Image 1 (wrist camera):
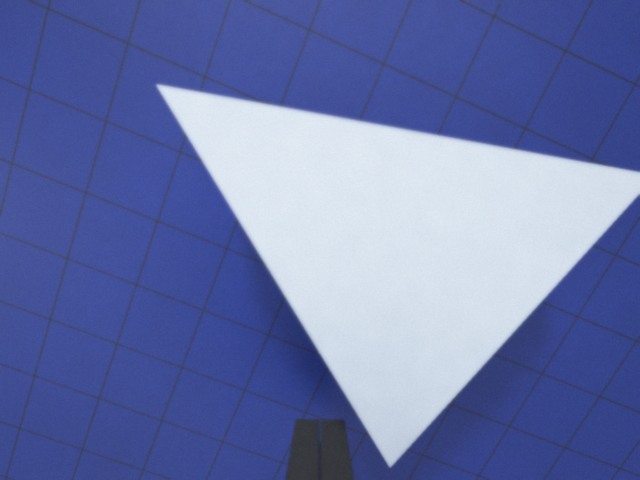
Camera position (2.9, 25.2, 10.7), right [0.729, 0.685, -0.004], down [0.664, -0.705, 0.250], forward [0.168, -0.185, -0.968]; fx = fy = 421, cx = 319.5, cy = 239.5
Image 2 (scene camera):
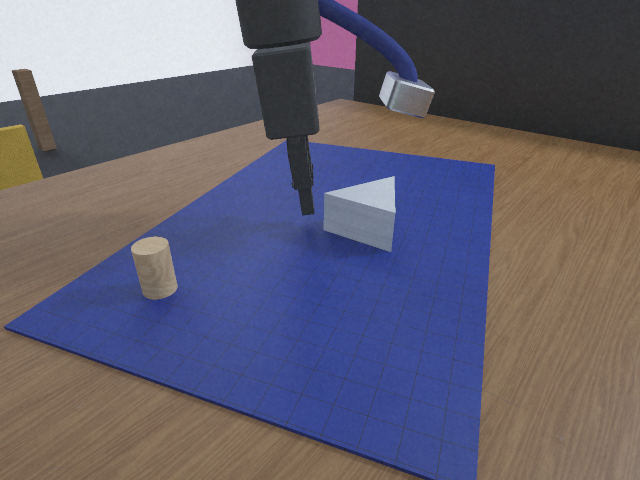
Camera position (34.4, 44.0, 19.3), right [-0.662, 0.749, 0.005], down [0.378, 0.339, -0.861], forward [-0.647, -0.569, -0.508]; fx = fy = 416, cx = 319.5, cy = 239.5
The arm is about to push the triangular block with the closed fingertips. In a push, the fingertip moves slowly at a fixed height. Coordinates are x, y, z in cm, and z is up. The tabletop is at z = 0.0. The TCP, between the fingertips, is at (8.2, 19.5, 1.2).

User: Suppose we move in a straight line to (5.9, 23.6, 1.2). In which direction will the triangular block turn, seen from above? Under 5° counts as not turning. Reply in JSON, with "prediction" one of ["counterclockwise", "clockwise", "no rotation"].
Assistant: {"prediction": "counterclockwise"}

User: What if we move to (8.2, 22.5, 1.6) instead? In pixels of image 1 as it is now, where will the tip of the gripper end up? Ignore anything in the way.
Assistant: (404, 371)
